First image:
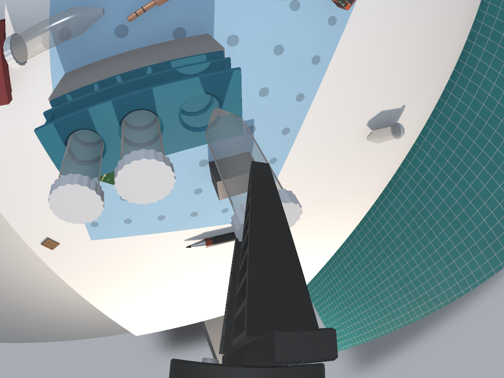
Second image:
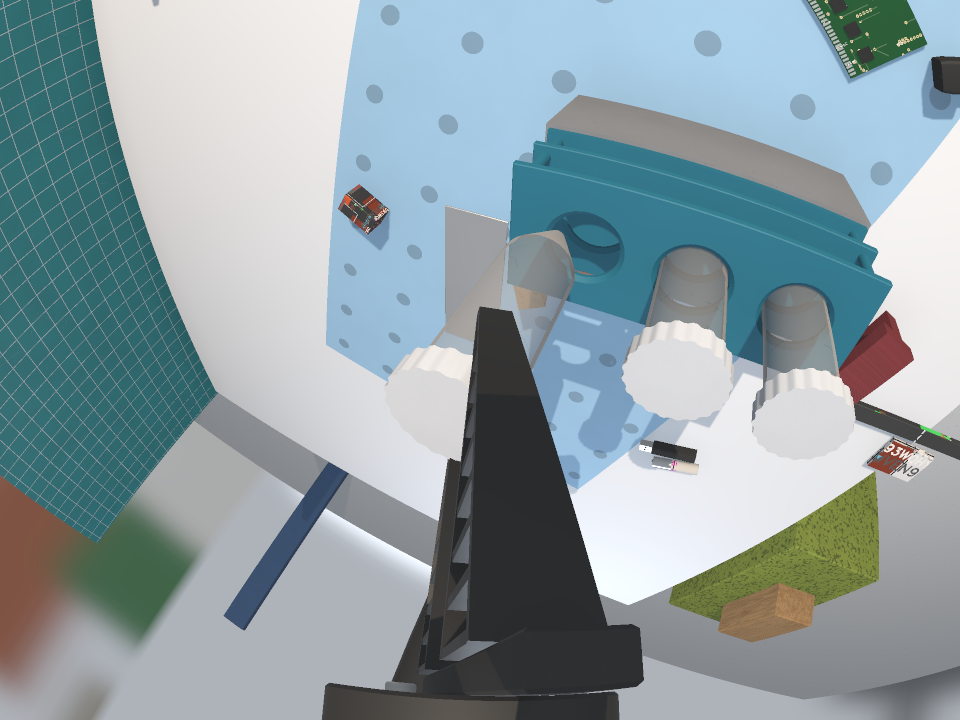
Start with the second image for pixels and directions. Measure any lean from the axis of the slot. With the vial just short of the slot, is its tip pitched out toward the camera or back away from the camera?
Back away from the camera

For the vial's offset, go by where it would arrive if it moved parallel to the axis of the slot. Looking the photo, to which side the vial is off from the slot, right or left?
Left
